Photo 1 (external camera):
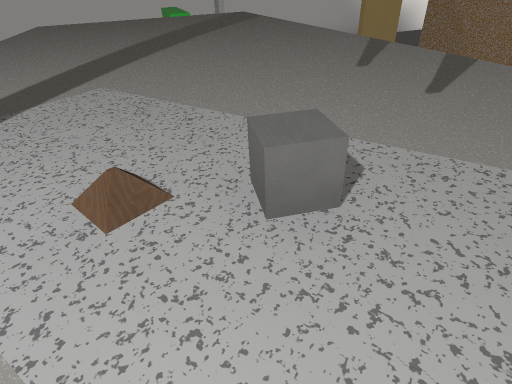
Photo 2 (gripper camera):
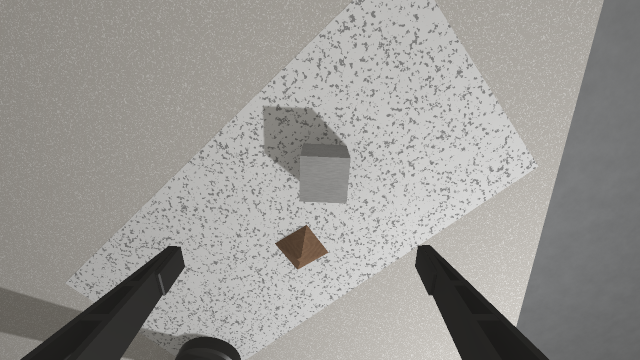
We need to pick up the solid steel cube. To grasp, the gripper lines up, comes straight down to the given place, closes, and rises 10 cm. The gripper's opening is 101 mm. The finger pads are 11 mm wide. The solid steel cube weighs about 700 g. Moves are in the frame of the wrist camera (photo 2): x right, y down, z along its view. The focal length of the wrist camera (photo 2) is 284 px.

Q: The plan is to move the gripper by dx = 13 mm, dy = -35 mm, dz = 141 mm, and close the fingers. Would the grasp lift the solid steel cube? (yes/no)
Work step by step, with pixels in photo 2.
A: Open fingertips: [269, 178] and [378, 177]
Their height above the table: 40 mm
Way in: clear.
The fingers overlap it by 5 mm from their tips.
Width at the pads: 45 mm
Once gripped, the pads press on it head-on.
Weight: about 700 g
Center of mass: [323, 172], 1 mm horizontally from the middle of where it's gripped
The pads can hold that.
Answer: yes

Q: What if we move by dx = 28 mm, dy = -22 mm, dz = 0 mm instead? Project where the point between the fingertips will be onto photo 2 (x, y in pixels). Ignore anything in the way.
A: [363, 205]

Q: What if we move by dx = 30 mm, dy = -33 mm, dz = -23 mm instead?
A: [379, 178]

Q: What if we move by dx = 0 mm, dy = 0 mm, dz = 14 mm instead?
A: [301, 248]

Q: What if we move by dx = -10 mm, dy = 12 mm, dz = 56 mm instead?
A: [289, 251]

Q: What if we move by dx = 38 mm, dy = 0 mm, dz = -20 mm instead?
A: [398, 270]

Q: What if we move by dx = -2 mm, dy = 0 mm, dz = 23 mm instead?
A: [299, 244]

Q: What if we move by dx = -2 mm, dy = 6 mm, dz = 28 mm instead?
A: [300, 252]
